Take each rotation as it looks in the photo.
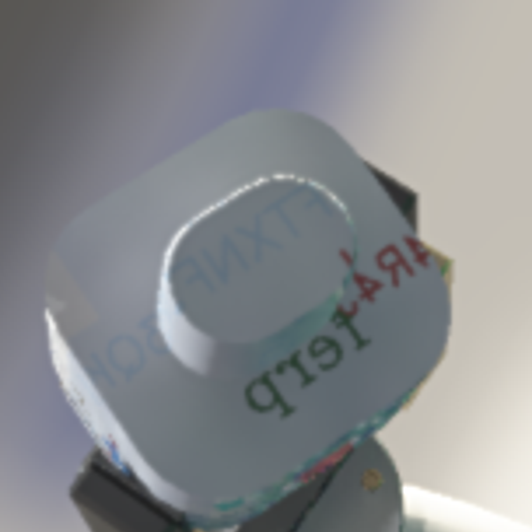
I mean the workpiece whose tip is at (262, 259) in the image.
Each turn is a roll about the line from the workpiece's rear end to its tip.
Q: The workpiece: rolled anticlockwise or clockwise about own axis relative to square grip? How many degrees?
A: Clockwise, 20°

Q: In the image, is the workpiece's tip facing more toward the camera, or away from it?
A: Toward

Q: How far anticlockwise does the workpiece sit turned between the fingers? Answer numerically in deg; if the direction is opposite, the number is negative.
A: -20
